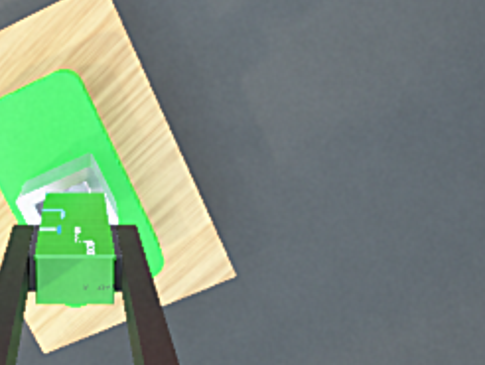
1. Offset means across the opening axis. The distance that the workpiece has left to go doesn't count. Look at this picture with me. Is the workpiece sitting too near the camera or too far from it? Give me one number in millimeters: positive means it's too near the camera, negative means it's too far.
+6 mm

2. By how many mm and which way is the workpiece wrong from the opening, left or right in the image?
3 mm right

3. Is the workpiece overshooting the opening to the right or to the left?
right

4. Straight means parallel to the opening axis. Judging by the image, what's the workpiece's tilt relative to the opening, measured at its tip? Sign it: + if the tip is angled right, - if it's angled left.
-2.1°

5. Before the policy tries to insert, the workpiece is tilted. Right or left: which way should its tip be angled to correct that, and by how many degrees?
Right, 2.1 degrees

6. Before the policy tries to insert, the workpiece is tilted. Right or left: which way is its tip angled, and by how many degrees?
Left, 2.1 degrees

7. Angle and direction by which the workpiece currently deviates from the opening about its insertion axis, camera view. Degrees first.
25.8° clockwise

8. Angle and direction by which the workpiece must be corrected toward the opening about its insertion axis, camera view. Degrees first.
25.8° counterclockwise

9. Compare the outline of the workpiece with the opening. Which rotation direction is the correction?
Counterclockwise
